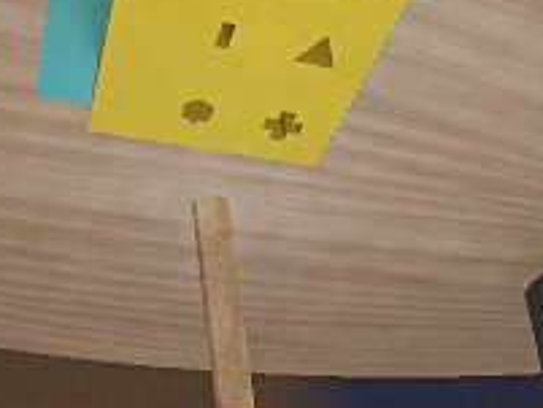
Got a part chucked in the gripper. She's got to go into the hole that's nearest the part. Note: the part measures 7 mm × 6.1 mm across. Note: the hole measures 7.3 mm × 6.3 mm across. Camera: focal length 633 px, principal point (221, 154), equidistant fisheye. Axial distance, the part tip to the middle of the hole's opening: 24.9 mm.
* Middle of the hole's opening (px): (197, 111)
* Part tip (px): (209, 199)
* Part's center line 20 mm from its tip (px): (222, 307)
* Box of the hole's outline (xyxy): [181, 99, 213, 123]
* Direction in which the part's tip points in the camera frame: [-0.12, -0.97, 0.22]
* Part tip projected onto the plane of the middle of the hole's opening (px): (204, 106)
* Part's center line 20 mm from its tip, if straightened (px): (214, 294)
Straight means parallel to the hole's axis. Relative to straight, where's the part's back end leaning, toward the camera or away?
It's leaning away from the camera.
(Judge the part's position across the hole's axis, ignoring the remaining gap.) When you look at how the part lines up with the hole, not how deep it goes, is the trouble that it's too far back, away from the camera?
No
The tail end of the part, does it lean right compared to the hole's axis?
Yes
